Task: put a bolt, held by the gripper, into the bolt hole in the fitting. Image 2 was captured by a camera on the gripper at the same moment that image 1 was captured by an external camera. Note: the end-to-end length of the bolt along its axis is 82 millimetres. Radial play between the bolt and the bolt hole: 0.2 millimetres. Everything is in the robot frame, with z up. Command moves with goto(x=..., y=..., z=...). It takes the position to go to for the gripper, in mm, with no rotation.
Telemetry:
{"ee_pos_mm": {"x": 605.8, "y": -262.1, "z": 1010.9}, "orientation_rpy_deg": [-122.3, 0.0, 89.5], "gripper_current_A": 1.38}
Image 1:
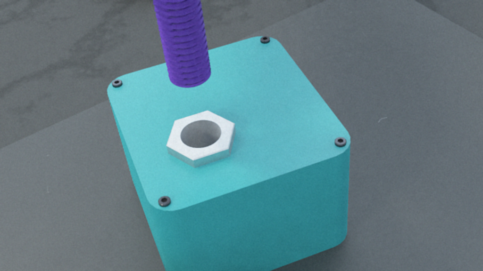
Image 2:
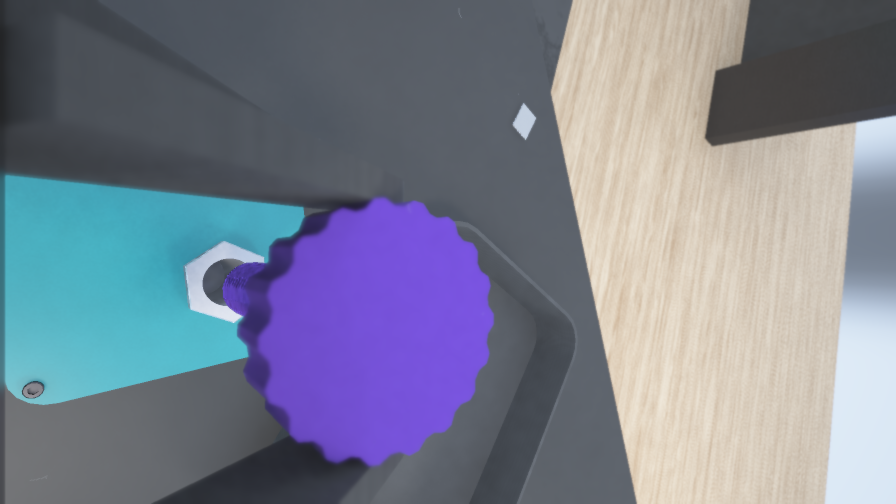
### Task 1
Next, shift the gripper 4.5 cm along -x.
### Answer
goto(x=560.8, y=-262.1, z=1010.9)

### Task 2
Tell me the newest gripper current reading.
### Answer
1.38 A
